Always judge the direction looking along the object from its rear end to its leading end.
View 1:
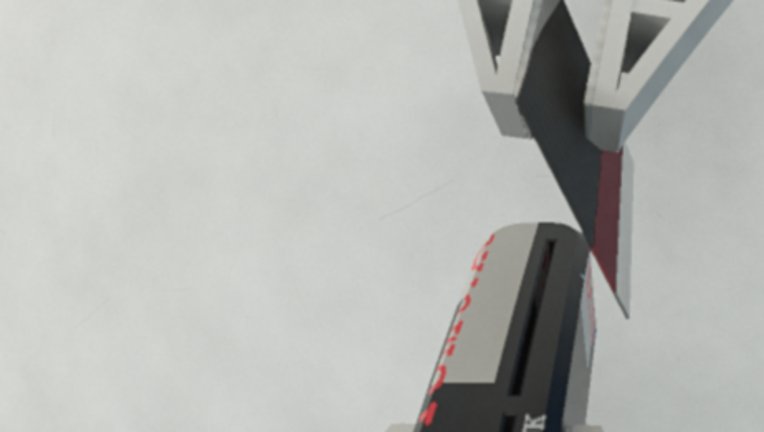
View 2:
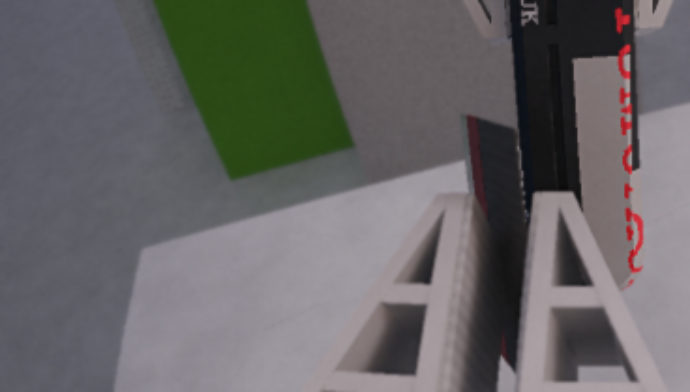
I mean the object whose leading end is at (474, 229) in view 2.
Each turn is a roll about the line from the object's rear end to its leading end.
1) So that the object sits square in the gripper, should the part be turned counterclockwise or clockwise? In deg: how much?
3.6° clockwise
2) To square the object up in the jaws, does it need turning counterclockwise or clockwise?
clockwise
